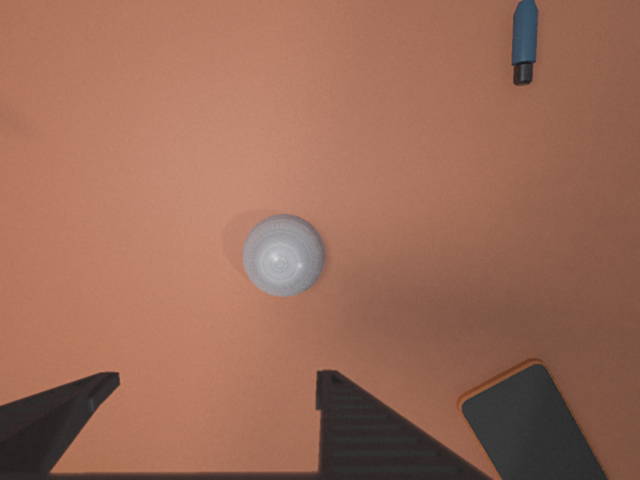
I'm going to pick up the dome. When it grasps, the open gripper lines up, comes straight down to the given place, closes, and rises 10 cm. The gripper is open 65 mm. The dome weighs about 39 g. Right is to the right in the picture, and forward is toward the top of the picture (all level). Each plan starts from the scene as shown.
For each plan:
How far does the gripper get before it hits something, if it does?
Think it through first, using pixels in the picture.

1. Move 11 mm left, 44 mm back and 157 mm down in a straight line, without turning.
Path of the gripper's tip: (218, 377) to (262, 327)
Height above the table: 182 mm to 24 mm
Nothing is in the way.
Answer: All the way

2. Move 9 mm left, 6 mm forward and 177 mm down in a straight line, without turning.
Path of the gripper's tip: (218, 377) to (267, 254)
Height above the table: 182 mm to 5 mm
After 160 mm, a finger hits the dome at (311, 262).
Answer: About 160 mm

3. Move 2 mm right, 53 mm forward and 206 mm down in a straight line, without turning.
Path of the gripper's tip: (218, 377) to (285, 189)
Height above the table: 182 mm to -24 mm
After 189 mm, a finger hits the table at (325, 195).
Answer: About 189 mm
